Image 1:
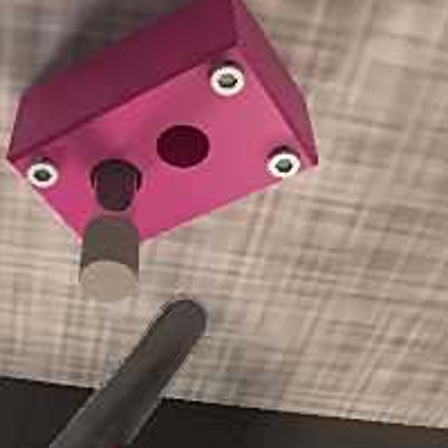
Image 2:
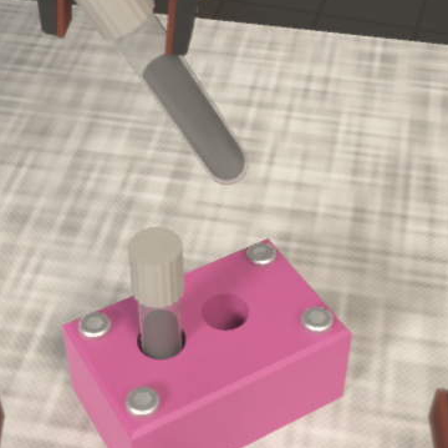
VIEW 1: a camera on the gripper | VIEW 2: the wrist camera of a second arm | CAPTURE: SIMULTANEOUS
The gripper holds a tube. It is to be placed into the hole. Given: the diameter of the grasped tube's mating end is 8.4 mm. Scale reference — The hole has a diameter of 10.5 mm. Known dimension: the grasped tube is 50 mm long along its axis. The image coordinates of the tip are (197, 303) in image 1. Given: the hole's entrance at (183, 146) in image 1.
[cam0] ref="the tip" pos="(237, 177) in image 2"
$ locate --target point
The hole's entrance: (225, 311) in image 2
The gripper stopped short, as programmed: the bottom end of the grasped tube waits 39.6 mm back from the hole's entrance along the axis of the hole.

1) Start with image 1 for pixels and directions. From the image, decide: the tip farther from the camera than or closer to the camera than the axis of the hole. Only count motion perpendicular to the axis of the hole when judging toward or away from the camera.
farther
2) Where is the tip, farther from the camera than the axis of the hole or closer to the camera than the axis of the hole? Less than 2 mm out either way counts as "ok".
ok
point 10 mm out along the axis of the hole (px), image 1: (183, 179)
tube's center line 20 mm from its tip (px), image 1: (132, 389)
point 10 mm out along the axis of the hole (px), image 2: (225, 280)
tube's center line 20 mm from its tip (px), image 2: (183, 100)
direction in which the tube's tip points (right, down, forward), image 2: [0.48, 0.66, 0.58]
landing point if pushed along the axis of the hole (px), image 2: (235, 315)
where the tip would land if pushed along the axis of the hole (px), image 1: (194, 151)
